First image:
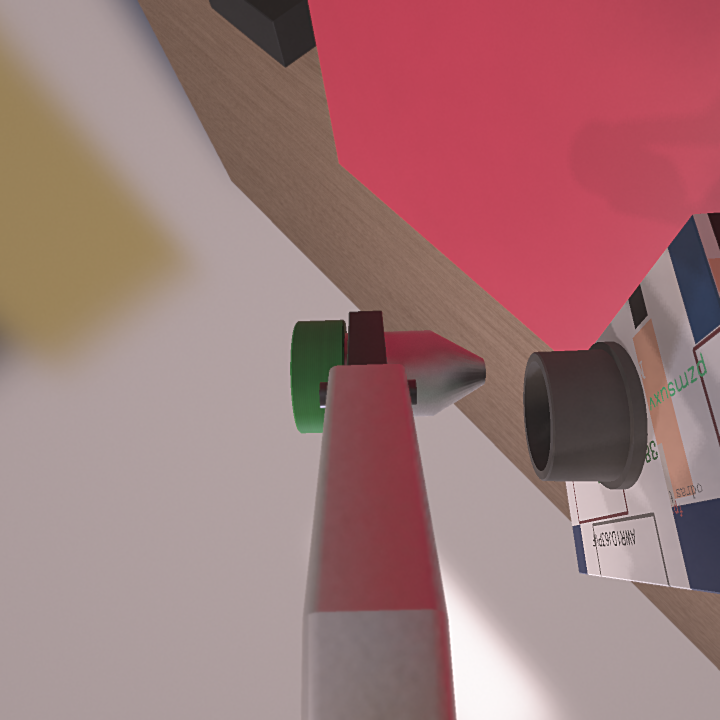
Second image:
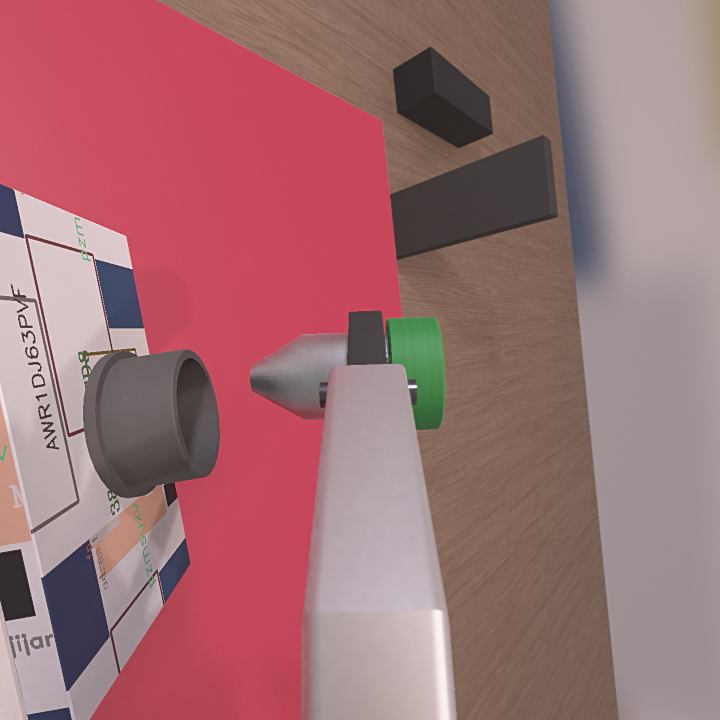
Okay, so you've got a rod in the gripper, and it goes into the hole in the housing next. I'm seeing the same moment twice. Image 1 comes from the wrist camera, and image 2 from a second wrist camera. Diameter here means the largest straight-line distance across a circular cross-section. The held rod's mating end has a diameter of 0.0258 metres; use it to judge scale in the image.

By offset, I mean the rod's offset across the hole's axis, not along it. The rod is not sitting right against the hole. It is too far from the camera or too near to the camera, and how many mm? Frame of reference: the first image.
Too far from the camera, by 10 mm.

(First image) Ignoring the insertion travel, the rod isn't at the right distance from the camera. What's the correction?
Bring it closer to the camera.

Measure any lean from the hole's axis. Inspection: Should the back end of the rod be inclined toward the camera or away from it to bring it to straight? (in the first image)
The back end should be inclined 8° away from the camera.
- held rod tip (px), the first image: (482, 371)
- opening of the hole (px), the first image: (536, 415)
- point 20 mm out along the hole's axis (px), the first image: (461, 416)
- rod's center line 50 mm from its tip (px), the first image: (316, 376)
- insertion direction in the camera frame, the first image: [0.99, -0.04, -0.15]
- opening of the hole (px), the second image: (199, 412)
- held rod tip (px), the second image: (253, 378)
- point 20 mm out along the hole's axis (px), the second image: (272, 399)
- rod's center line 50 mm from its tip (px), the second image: (418, 373)
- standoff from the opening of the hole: 13 mm
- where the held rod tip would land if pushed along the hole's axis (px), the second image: (212, 385)
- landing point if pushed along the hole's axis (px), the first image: (525, 369)

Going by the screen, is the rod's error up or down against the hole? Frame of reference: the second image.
The error is up on the screen.

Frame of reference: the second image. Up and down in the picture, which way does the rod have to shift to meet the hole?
Down
